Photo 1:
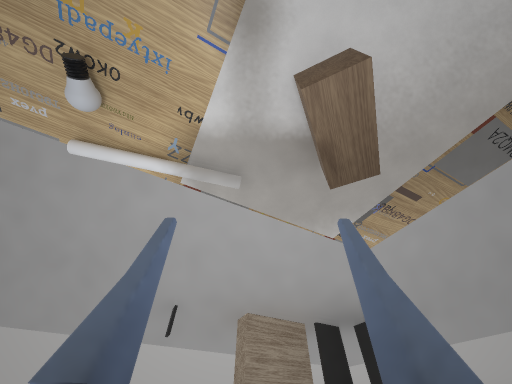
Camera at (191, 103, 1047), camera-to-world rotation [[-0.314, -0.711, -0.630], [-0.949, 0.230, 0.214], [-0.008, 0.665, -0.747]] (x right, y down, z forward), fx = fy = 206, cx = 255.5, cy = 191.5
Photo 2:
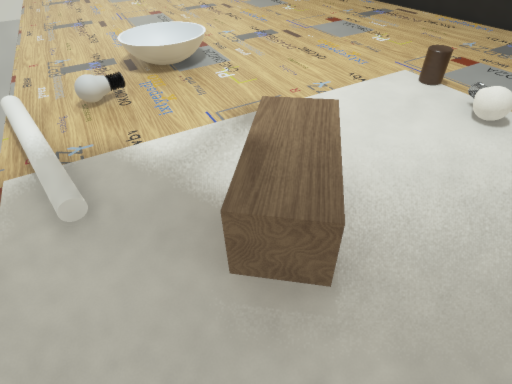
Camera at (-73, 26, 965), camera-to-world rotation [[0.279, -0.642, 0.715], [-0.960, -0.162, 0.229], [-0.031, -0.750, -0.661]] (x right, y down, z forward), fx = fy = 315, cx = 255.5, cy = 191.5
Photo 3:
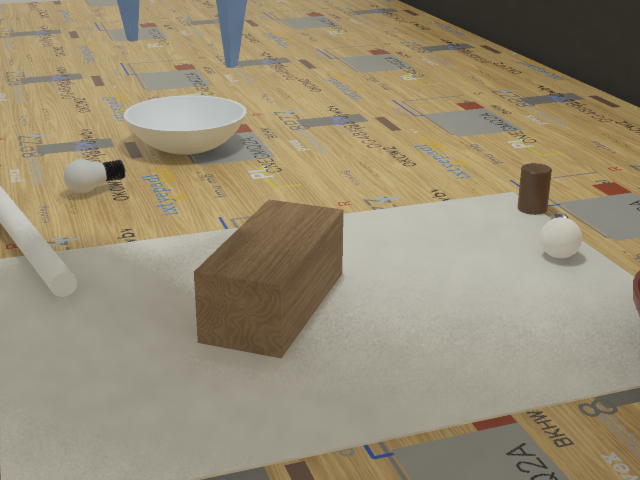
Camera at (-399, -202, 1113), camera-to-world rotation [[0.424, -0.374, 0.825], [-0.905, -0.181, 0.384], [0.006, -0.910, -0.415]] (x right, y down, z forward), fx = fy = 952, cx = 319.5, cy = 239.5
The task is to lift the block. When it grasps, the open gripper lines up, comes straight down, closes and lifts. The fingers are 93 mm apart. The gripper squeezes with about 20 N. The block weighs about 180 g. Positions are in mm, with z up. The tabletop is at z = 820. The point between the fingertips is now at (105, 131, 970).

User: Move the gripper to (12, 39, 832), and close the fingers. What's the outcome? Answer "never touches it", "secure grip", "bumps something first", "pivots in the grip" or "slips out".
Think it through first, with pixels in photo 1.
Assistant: Open fingertips: (312, 167) and (386, 168)
Their height above the table: 12 mm
Way in: clear.
The fingers overlap it by 35 mm from their tips.
They meet a corner or a slope.
That's too steep for friction to hold.
Answer: slips out
